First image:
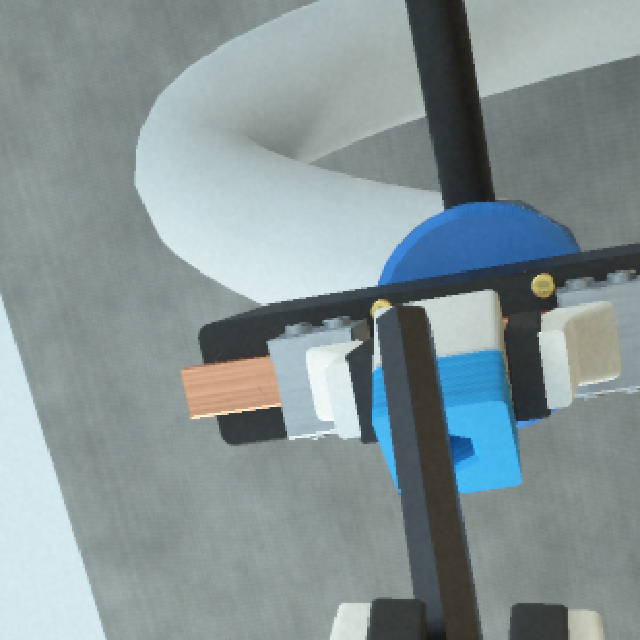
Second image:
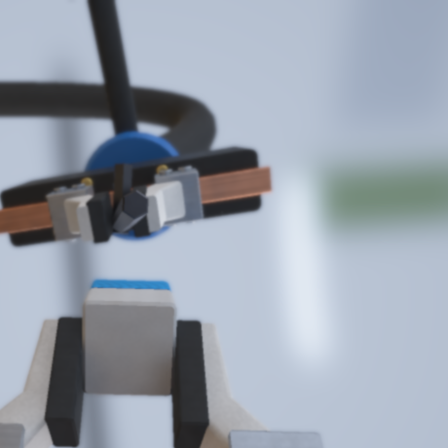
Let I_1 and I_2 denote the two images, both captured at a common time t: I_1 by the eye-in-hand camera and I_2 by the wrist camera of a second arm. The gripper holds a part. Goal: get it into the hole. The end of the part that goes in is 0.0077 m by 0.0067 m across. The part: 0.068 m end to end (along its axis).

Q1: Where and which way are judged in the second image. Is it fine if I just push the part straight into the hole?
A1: Not yet. Swing the part's tail end 5 degrees to the right and 9 degrees toward the top of the picture, pivoting on its tip. Move the part 1.4 mm to the left and 30.5 mm toward the bottom of the picture. Then guide it straight in.
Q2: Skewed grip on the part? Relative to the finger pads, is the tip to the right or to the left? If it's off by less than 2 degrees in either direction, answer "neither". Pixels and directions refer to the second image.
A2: right
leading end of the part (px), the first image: (403, 318)
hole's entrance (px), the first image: (450, 453)
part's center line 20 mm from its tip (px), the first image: (422, 447)
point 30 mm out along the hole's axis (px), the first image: (456, 620)
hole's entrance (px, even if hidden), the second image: (129, 319)
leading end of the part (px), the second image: (135, 204)
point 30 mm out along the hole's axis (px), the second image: (131, 294)
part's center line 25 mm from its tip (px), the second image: (128, 213)
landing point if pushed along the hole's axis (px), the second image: (135, 204)
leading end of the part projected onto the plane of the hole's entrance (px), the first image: (402, 314)
